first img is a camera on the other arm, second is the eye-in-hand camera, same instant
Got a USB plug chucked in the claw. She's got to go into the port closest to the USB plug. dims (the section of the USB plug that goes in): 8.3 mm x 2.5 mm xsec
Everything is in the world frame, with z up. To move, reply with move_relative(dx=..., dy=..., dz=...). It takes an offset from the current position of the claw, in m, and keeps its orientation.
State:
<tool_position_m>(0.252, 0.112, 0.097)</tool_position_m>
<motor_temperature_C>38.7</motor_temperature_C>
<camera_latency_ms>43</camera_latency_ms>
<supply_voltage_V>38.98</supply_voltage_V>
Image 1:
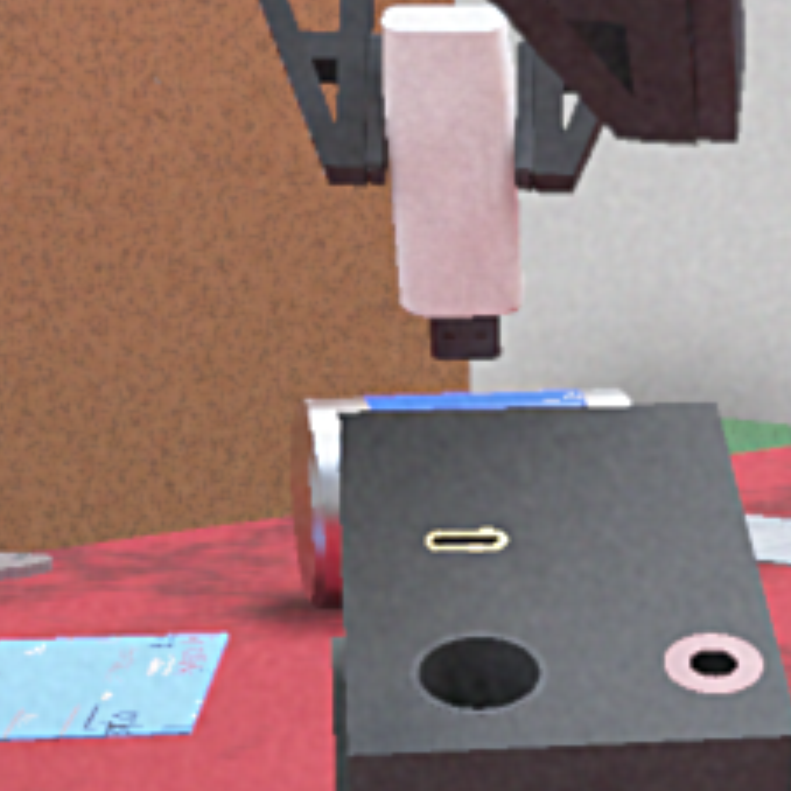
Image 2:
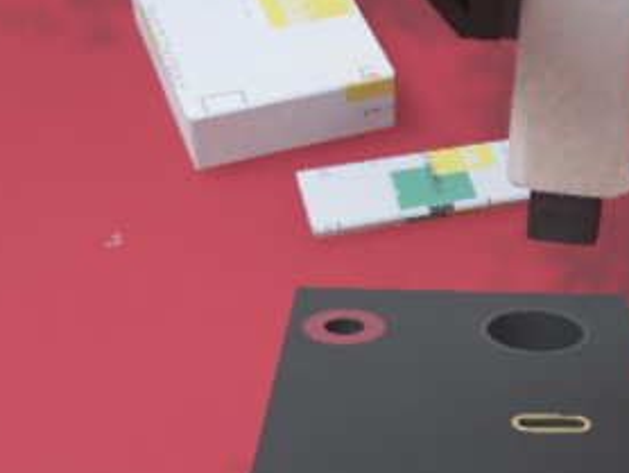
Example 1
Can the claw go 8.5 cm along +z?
move_relative(dx=0.000, dy=0.000, dz=0.085)
